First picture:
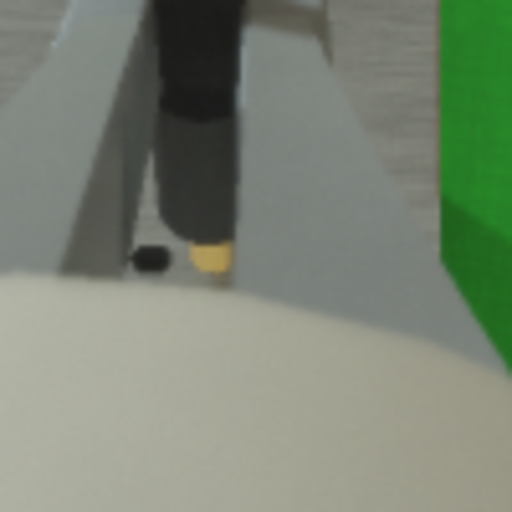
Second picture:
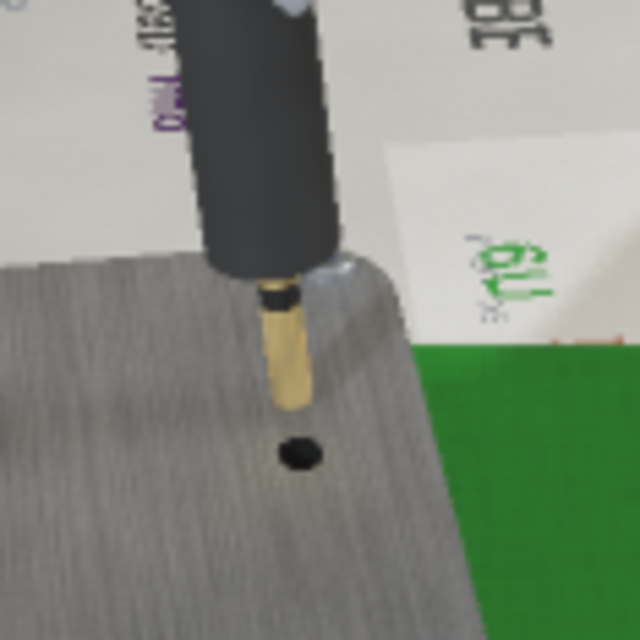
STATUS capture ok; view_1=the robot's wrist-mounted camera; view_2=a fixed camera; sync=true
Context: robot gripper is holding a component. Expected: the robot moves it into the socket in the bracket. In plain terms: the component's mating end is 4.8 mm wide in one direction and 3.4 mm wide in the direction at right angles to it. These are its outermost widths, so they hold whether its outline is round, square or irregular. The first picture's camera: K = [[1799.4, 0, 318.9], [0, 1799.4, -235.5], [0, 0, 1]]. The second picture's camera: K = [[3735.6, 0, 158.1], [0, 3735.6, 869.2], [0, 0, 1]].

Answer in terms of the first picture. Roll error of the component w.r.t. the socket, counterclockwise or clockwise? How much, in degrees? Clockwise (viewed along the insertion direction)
Can't tell exactly from this view: somewhere between 12° clockwise and 19° counterclockwise. A closer look or another angle would help.
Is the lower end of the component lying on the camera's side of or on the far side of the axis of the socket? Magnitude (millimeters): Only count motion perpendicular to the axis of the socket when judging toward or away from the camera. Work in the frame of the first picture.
Camera's side, 1.6 mm
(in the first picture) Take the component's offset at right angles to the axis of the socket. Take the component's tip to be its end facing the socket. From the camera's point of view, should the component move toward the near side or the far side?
Toward the far side.
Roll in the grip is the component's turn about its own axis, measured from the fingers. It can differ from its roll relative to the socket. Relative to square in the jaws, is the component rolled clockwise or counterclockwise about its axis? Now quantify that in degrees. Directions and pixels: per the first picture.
Unclear from this view: somewhere between 20° clockwise and 11° counterclockwise. I'd look again from closer, or from another side.
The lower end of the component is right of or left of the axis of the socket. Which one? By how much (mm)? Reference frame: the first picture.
Right, 7.3 mm
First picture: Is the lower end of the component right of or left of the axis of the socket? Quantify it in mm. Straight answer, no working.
Right, 7.3 mm
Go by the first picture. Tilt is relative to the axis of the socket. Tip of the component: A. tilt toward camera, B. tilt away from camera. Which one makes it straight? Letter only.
B
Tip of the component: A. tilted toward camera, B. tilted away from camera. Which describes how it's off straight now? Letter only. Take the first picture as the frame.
A
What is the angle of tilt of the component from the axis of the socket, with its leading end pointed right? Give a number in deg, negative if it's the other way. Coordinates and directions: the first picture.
-1
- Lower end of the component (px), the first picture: (212,259)
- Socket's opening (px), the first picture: (151,259)
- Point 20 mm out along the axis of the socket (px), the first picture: (141,191)
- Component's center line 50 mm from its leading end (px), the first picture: (201,27)
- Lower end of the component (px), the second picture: (292,394)
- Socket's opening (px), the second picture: (300,453)
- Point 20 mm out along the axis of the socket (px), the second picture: (295,242)
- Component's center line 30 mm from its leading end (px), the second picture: (251,76)
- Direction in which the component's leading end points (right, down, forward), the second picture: [0.13, 0.77, 0.63]
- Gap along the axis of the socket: 1.2 mm
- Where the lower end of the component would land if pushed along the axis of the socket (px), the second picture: (292,406)
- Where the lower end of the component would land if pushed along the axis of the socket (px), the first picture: (213,263)
